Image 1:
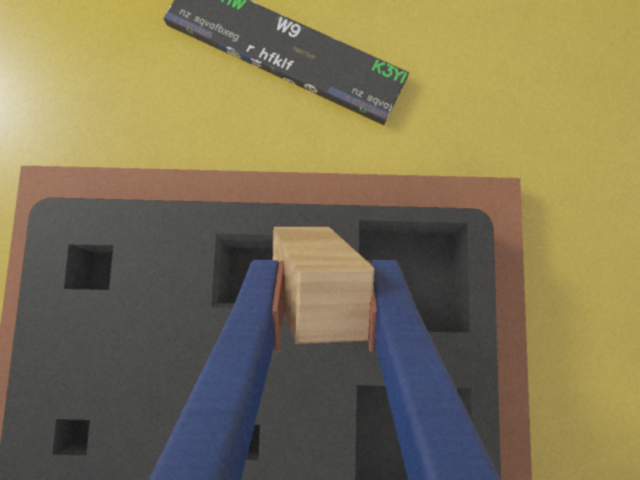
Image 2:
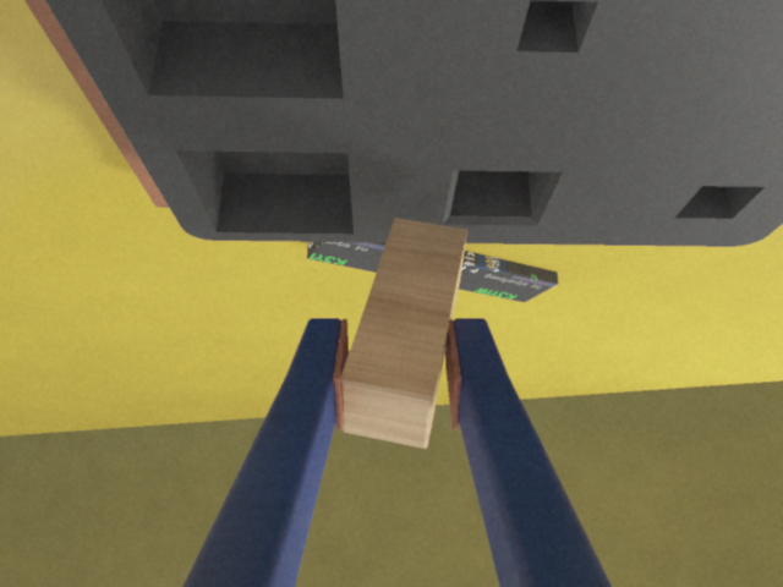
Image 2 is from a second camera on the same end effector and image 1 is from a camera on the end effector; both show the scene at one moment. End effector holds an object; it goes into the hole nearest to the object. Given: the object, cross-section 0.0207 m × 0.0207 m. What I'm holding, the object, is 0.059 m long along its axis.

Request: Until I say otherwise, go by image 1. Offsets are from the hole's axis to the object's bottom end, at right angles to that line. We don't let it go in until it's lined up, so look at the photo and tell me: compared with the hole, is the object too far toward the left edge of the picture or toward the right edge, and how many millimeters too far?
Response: Toward the right edge, 21 mm
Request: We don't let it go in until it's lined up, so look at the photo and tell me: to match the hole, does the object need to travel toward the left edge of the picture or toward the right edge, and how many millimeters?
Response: Toward the left edge, 21 mm
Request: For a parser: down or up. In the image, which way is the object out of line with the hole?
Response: up
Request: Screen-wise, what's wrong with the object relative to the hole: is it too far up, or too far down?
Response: It's too far up on the screen.
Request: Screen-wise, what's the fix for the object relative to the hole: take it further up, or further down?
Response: Take it further down on the screen.
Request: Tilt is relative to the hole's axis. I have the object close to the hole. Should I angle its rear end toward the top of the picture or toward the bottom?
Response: Top
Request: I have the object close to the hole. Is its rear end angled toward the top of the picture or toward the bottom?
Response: Bottom
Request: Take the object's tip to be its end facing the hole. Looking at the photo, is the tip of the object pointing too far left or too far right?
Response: It's pointing too far left.
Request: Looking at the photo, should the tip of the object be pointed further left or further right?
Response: It should be pointed further right.
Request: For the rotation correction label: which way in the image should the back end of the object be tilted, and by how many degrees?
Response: Left, 11.6°
